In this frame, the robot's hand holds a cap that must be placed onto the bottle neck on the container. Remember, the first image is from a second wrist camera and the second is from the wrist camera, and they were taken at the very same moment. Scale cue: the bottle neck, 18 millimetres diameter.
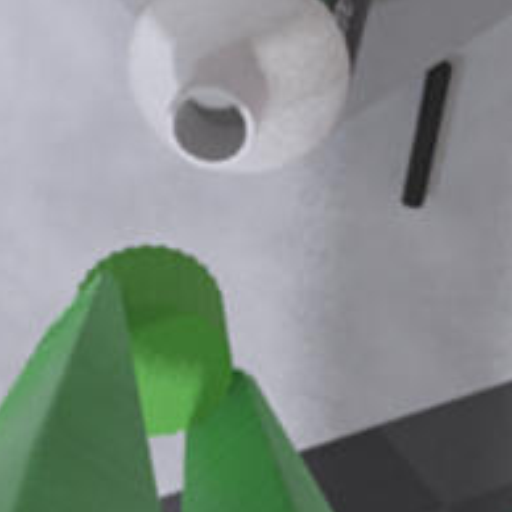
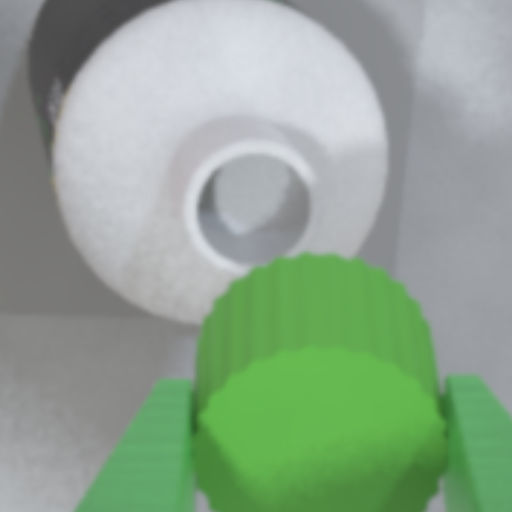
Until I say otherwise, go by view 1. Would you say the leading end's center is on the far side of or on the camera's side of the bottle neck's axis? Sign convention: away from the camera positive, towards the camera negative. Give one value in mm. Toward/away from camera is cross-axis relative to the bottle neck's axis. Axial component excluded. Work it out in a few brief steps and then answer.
View 1: leading end at (148, 309), bottle neck at (209, 128)
View 2: leading end at (314, 355), bottle neck at (254, 209)
Let g be the gap along the axis, d the offset away from view 1's camera, and s the offset to the right in view 1
s ≈ 3.2 mm
In view 1 it looks 28.8 mm out along the axis: 0.49 g + 0.87 d - 0.01 s = 28.8
In view 2 it looks 14.9 mm out along the axis: 0.3 g - 0.94 d - 0.16 s = 14.9
Solving: g = 56.1 mm, d = 1.5 mm
Final answer: 1.5
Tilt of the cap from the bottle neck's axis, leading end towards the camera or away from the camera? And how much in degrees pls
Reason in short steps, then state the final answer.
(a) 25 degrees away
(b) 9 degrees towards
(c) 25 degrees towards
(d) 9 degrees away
Leading end at (148, 309)
10 mm back along its center line: (150, 346)
If it were straight, that would be at (131, 348)
The difference has a component of 7.9 px towards the camera
At about 5.26 px/mm, that's 7.9 / 5.26 = 1.5 mm
Its back end leans asin(1.5 / 10) = 9° that way, so its leading end points away from the camera
Final answer: d
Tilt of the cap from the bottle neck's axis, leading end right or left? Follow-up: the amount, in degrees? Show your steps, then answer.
Leading end at (148, 309)
10 mm back along its center line: (150, 346)
If it were straight, that would be at (131, 348)
The difference has a component of 16.7 px right
At about 6.92 px/mm, that's 16.7 / 6.92 = 2.4 mm
Its back end leans asin(2.4 / 10) = 14° that way, so its leading end points left
Final answer: left, 14 degrees
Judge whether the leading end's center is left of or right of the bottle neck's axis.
right
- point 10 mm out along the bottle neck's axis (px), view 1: (198, 152)
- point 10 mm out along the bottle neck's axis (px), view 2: (267, 230)
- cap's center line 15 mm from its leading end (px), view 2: (319, 447)
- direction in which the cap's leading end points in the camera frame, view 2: [0.00, -0.46, 0.89]
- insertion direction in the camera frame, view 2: [-0.17, -0.24, 0.96]
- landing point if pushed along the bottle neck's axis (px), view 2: (226, 209)
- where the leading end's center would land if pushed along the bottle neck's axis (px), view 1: (222, 141)
